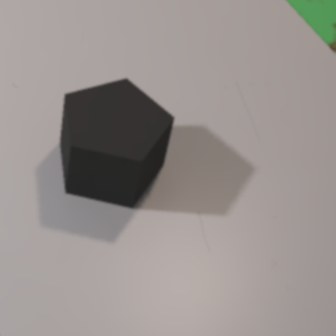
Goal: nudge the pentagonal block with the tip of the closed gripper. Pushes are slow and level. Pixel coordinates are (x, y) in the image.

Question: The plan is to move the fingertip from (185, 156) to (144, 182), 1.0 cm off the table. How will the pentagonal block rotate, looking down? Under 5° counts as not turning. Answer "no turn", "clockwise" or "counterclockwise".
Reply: clockwise
